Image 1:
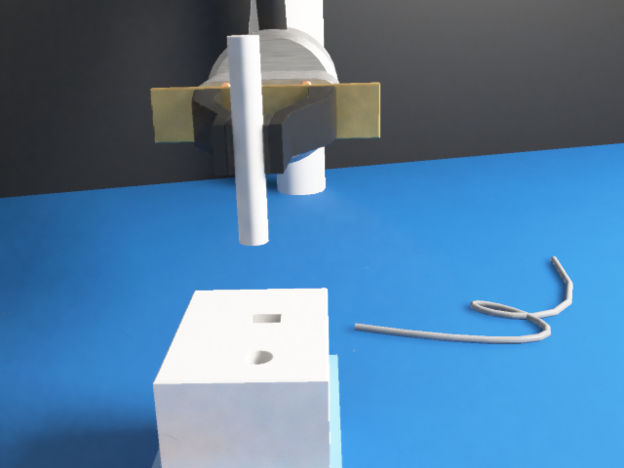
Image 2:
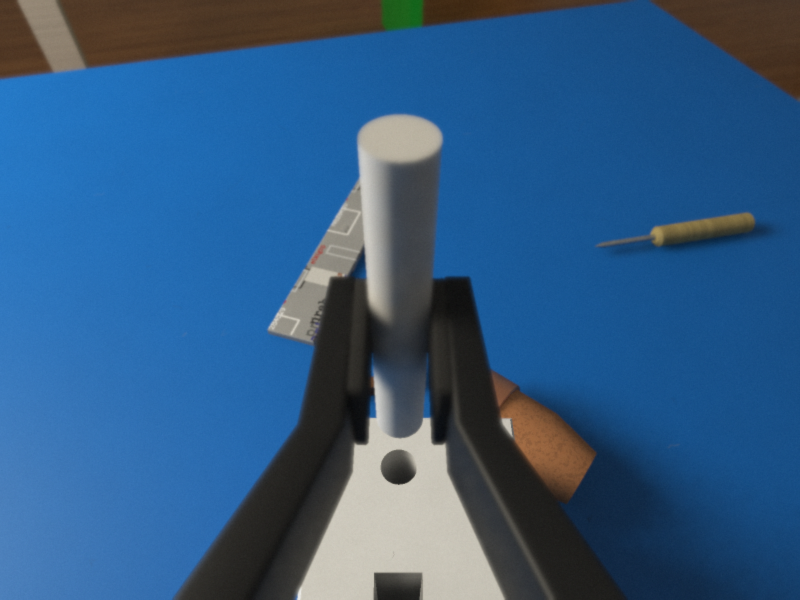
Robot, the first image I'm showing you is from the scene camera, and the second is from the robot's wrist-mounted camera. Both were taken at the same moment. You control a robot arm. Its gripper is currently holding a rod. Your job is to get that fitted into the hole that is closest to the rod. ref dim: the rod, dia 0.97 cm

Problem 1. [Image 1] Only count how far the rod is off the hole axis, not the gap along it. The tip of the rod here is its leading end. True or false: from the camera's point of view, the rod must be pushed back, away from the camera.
False
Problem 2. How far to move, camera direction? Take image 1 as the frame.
6 mm toward the camera.
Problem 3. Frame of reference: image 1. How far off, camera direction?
6 mm too far from the camera.
